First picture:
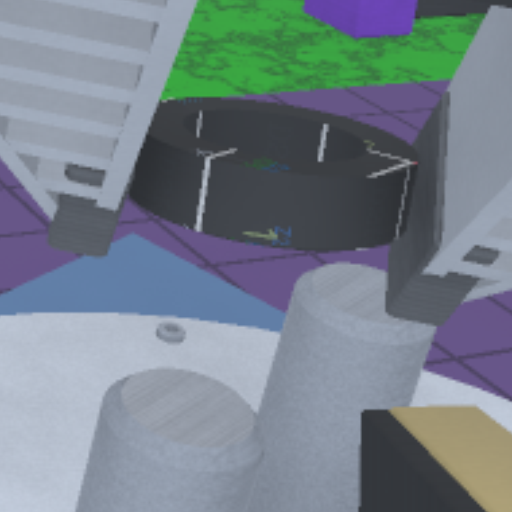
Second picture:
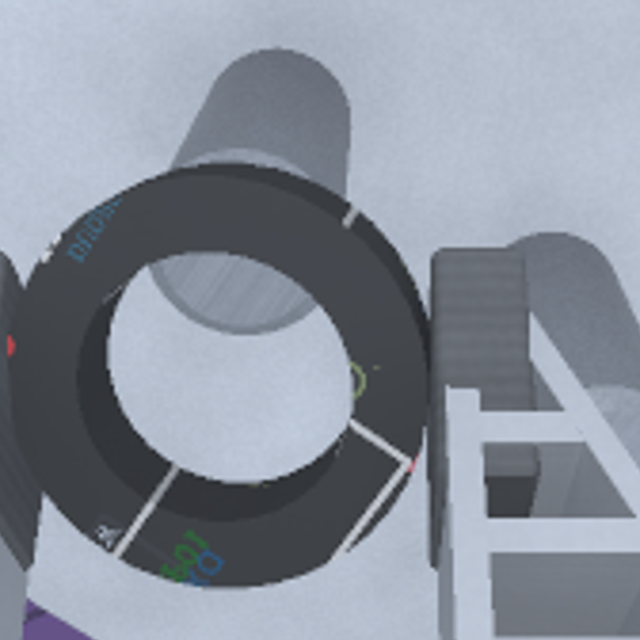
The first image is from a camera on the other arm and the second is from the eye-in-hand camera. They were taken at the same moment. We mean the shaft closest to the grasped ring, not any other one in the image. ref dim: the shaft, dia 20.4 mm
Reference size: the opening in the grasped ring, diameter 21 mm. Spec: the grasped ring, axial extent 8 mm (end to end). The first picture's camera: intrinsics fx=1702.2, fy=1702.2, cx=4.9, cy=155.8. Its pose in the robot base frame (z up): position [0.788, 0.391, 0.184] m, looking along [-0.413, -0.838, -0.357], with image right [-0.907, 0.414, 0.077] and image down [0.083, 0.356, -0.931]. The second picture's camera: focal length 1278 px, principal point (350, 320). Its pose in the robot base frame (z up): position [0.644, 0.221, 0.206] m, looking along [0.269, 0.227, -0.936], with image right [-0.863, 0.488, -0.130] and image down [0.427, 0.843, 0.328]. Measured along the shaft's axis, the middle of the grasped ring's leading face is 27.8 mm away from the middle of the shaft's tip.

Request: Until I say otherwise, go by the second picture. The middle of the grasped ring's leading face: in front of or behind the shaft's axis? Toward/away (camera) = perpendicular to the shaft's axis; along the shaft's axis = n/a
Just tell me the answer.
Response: in front
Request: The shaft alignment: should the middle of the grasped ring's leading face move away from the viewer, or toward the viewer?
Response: away
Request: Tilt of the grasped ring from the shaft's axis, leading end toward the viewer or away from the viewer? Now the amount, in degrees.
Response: 8.0° away
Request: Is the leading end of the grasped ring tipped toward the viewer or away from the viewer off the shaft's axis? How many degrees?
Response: 8.0° away
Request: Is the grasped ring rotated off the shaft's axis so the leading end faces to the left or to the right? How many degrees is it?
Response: 7.2° right
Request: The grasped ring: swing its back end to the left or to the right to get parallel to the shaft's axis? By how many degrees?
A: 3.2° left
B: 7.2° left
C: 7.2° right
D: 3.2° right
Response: C
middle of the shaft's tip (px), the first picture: (188, 406)
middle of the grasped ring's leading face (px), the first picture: (263, 204)
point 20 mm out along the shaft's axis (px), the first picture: (226, 263)
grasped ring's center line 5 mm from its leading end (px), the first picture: (270, 162)
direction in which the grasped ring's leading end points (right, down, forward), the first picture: [-0.11, 0.96, 0.27]
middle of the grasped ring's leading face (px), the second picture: (234, 360)
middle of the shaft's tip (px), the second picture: (240, 251)
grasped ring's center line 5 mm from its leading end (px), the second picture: (222, 377)
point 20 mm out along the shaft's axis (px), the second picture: (216, 332)
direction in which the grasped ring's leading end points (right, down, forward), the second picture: [0.10, -0.24, 0.97]
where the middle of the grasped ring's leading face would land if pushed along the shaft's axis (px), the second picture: (263, 242)
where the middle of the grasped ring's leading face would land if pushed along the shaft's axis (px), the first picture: (207, 405)
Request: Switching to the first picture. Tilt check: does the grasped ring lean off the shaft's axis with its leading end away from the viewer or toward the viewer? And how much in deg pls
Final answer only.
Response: 8.8° toward
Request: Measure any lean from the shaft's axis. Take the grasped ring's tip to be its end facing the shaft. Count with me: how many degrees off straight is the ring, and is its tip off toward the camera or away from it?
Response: 8.8 degrees, toward the camera.
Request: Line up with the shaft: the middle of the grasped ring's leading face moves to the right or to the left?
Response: left
